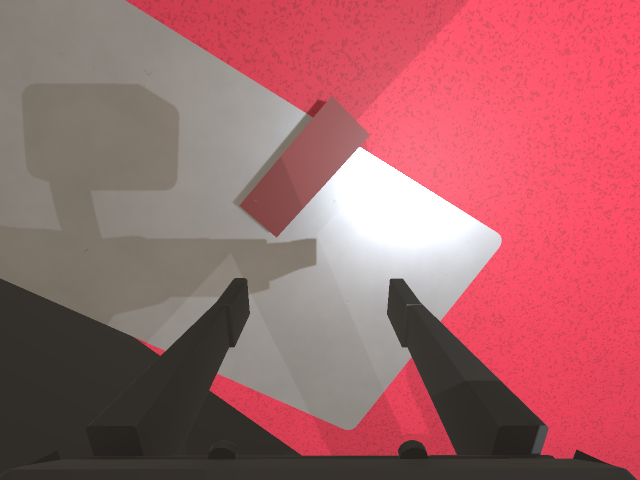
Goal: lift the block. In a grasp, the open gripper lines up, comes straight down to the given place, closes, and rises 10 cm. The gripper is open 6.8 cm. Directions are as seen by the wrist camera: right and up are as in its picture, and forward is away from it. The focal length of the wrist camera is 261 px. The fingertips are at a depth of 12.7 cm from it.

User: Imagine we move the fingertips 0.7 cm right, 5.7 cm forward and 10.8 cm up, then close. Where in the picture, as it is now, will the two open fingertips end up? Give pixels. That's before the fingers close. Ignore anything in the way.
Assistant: (281, 125) and (377, 126)

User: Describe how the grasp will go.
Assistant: It's held firmly, and lifts cleanly.
